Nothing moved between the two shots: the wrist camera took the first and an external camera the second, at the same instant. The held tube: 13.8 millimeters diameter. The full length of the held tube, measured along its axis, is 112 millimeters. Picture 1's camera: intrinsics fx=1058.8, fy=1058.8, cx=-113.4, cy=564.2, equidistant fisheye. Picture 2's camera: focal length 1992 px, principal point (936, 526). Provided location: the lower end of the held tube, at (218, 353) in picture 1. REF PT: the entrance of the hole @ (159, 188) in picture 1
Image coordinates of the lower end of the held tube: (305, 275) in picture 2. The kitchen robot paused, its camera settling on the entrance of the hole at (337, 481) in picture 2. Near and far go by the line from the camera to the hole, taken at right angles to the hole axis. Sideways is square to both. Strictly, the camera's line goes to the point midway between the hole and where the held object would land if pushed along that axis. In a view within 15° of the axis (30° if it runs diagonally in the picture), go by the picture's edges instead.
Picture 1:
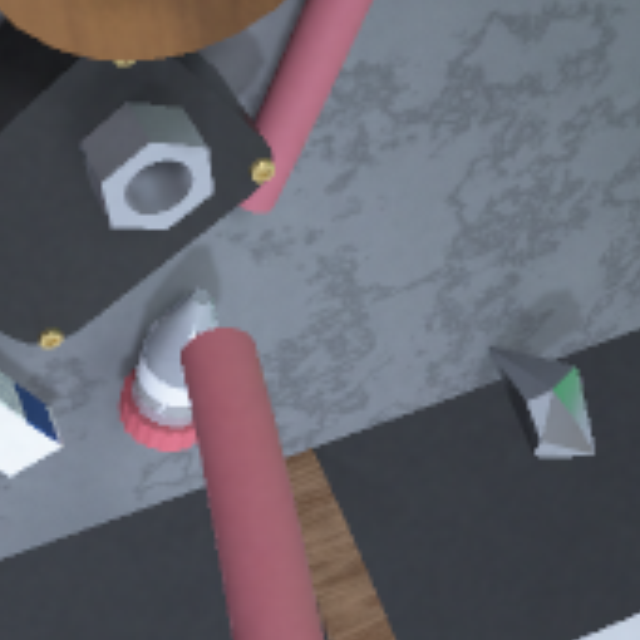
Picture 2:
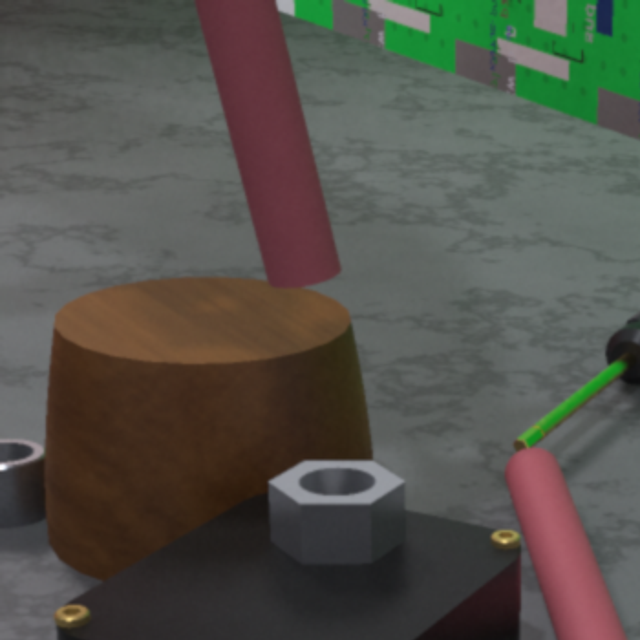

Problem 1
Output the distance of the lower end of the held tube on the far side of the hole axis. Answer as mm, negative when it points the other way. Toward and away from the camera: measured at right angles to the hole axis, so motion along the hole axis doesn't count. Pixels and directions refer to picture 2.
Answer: -0.7

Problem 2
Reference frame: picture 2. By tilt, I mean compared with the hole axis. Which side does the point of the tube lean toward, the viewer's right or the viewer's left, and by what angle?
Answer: The viewer's right, 11°
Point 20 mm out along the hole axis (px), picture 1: (196, 257)
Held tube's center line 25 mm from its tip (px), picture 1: (244, 469)
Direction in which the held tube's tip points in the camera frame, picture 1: [0.00, -0.87, 0.49]
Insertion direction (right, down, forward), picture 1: [-0.20, -0.86, 0.46]
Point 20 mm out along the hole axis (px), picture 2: (334, 388)
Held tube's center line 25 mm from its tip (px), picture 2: (273, 149)
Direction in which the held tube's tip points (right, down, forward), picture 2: [0.10, 0.89, 0.45]
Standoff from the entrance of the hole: 43.3 mm
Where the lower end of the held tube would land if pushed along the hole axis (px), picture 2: (311, 483)
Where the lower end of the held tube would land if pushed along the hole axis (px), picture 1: (136, 189)

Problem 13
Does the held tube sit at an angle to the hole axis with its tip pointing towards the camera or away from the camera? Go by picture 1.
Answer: Away

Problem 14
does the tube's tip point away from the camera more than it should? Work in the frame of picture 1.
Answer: yes
